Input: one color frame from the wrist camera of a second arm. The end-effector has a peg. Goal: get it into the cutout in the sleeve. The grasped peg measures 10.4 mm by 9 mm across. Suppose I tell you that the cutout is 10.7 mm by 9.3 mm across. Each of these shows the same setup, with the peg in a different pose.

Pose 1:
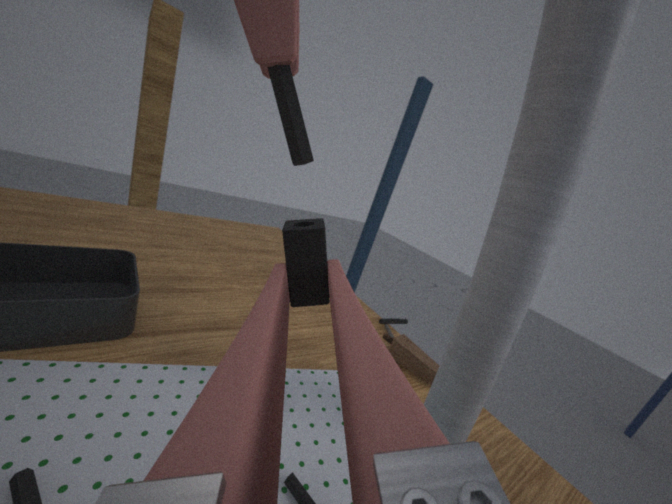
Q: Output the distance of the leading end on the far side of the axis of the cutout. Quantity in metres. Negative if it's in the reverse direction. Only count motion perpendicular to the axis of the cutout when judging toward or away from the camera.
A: -0.0008
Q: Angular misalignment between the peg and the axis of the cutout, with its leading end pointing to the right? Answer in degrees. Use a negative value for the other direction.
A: 10
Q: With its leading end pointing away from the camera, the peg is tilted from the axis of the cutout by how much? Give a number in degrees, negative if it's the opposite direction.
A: -14
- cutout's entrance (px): (304, 224)
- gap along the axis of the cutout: 0.0272 m

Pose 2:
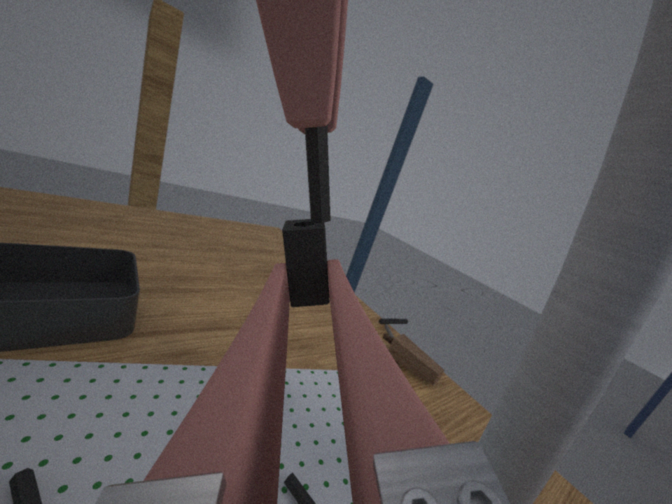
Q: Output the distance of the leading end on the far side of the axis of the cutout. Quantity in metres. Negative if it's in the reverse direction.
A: 0.0034
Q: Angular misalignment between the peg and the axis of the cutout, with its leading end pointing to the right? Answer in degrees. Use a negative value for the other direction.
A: -1
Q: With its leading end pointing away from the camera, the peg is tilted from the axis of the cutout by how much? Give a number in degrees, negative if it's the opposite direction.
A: 6
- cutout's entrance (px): (304, 224)
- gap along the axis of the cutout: 0.0007 m

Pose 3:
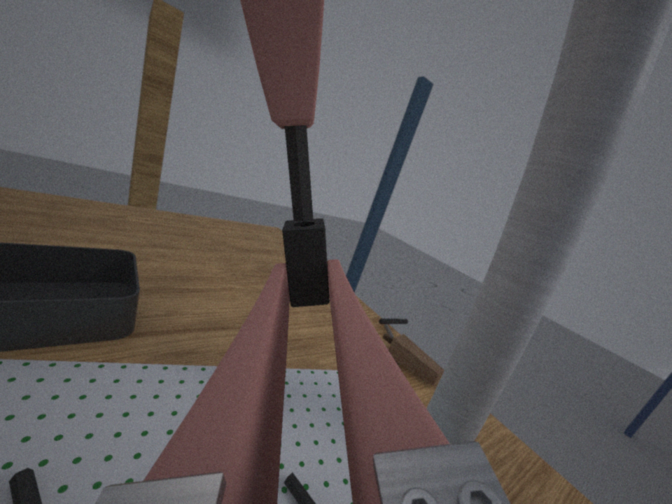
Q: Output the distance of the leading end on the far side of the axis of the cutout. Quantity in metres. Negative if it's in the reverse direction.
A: 0.0001
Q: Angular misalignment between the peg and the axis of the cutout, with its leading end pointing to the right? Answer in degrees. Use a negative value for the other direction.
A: 0
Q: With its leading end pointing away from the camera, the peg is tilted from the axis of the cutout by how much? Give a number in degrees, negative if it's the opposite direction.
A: 0
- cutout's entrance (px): (304, 224)
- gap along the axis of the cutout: 0.0024 m
